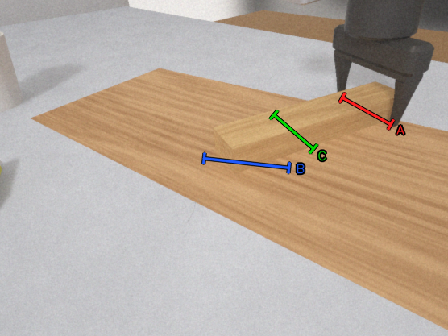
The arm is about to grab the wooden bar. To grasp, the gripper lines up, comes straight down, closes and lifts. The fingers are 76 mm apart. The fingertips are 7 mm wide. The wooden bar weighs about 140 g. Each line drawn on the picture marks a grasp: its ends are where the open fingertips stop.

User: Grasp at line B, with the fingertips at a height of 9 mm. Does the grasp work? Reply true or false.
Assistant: false
